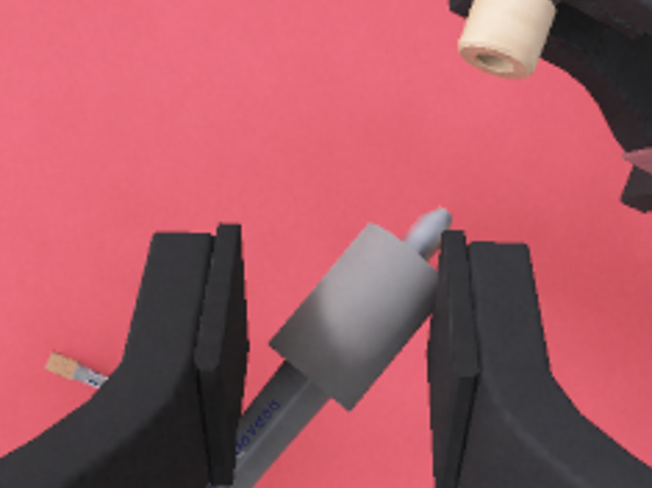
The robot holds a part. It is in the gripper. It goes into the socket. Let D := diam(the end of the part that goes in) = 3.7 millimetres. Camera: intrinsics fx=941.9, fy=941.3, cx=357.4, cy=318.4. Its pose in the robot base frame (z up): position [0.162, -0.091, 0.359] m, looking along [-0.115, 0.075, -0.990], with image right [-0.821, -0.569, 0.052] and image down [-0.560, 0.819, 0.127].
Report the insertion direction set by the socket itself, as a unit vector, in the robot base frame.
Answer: [0.24, -0.96, -0.13]

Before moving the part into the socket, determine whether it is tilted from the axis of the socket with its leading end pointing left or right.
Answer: Right

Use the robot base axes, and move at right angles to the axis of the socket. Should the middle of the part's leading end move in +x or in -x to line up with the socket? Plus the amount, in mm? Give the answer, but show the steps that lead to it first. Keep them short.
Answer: Move right ≈ -0.6 mm, along [-0.96, -0.26, 0.14]
Move away from the camera ≈ 3.3 mm, along [-0.17, 0.09, -0.98]
x: -0.6 × -0.96 + 3.3 × -0.17 = 0.0 mm
So: 0.0 mm

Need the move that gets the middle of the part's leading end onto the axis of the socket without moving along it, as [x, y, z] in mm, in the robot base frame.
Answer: [0.0, 0.5, -3.4]

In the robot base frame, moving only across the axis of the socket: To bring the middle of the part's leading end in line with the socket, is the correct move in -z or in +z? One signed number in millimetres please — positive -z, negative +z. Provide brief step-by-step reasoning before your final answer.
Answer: Move right ≈ -0.6 mm, along [-0.96, -0.26, 0.14]
Move away from the camera ≈ 3.3 mm, along [-0.17, 0.09, -0.98]
z: -0.6 × 0.14 + 3.3 × -0.98 = -3.3 mm
So: +3.3

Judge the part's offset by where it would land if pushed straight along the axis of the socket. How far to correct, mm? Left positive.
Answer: 0.6 mm

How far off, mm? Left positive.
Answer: -0.6 mm

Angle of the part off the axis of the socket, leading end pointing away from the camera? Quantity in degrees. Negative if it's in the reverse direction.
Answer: +5

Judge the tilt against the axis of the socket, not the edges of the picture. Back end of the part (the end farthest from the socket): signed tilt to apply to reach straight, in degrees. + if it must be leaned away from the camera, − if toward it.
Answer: 5°

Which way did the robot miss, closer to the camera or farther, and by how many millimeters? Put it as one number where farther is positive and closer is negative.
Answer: -3.3 mm

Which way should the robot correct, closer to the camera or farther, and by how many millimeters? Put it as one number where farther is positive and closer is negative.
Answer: +3.3 mm
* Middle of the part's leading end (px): [446, 212]
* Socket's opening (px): [494, 63]
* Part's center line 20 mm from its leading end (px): [321, 363]
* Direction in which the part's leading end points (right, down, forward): [0.64, -0.77, 0.09]
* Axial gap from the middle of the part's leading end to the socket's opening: 17.3 mm
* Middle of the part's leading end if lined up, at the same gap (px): [439, 215]
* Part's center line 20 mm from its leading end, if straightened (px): [379, 396]
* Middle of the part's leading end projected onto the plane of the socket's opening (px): [503, 55]
